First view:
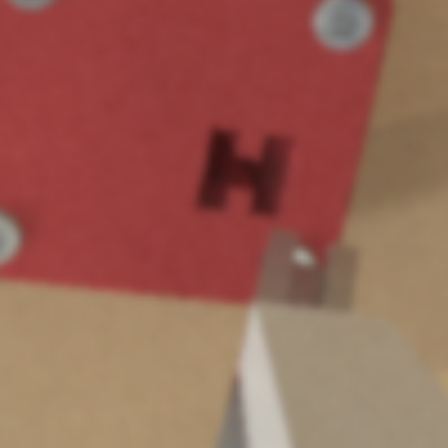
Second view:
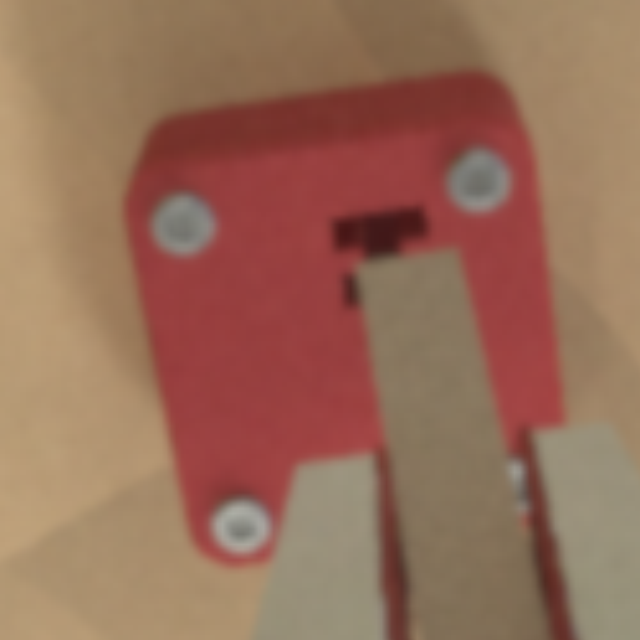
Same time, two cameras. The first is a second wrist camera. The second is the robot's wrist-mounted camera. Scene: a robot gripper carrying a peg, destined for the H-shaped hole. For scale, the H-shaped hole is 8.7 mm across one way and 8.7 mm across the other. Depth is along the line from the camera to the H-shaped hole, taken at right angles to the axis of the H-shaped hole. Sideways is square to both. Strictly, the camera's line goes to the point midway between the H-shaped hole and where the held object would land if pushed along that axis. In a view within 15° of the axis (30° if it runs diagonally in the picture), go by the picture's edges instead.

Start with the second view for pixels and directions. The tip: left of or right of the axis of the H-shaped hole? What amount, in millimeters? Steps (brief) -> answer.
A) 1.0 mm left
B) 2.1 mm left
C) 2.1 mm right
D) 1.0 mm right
Tip at (412, 296), H-shaped hole at (383, 257)
Gap along the axis ≈ 18.1 mm
Pushed straight in, it lands at (404, 224)
Its miss has a component of 23.8 px right
Scale that way ≈ 11.1 px/mm
Offset = 23.8 / 11.1 = 2.1 mm
So: C
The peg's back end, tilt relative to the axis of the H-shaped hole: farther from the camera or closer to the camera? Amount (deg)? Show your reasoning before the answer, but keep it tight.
Tip at (412, 296)
30 mm back along its center line: (466, 560)
If it were straight, that would be at (430, 458)
The difference has a component of 114.0 px farther from the camera
At about 13.24 px/mm, that's 114.0 / 13.24 = 8.6 mm
Its back end leans asin(8.6 / 30) = 17° that way, so its tip points closer to the camera
So: Farther, 17°
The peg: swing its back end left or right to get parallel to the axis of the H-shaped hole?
Left
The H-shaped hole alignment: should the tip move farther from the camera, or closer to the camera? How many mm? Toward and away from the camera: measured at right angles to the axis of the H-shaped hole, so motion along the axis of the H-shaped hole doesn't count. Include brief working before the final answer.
The second view: tip at (412, 296), H-shaped hole at (383, 257)
The first view: tip at (306, 277), H-shaped hole at (246, 174)
Let g be the gap along the axis, d the offset away from the second view's camera, and s the offset to the right in the second view
s ≈ 2.1 mm
In the second view it looks 3.3 mm out along the axis: 0.34 g + 0.94 d - 0.02 s = 3.3
In the first view it looks 10.8 mm out along the axis: 0.43 g - 0.55 d + 0.72 s = 10.8
Solving: g = 17.9 mm, d = -2.9 mm
So: Farther, 2.9 mm
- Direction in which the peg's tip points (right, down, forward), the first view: [0.24, -0.33, 0.91]
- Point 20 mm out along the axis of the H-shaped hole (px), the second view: (389, 340)
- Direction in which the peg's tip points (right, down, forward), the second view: [-0.11, -0.68, 0.72]
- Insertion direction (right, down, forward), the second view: [-0.03, -0.45, 0.89]
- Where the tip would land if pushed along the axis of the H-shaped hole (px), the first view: (267, 198)
